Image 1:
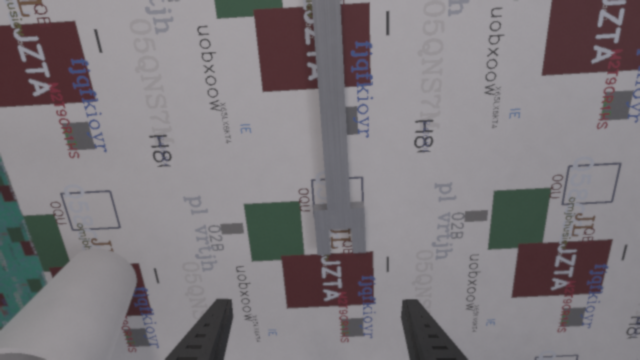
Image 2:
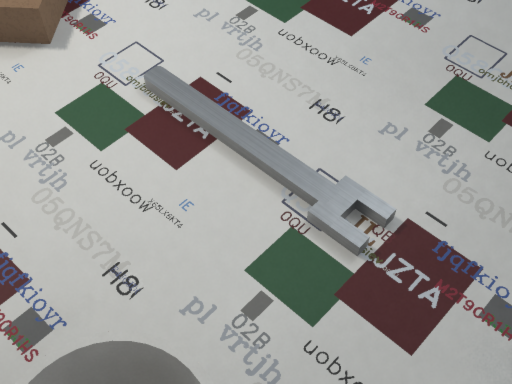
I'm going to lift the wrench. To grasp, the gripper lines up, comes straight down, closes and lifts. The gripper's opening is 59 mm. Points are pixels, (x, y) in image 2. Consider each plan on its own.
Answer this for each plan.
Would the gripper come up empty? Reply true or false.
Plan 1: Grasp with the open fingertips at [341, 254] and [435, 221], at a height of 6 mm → true
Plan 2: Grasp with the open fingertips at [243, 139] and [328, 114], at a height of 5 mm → true
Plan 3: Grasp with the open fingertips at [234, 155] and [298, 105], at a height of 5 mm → false
